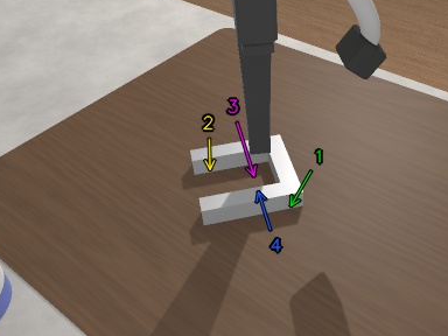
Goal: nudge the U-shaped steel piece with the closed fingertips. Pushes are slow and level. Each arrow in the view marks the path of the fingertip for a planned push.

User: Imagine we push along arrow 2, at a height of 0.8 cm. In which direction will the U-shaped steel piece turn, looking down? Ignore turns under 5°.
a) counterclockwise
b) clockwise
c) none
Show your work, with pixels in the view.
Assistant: The push goes from (209, 139) to (210, 169).
In the view, it goes mostly down.
The center of mass is at (252, 175).
The push's line passes left of the center of mass.
Pushing down, left of the center of mass, turns it counterclockwise.
Answer: a
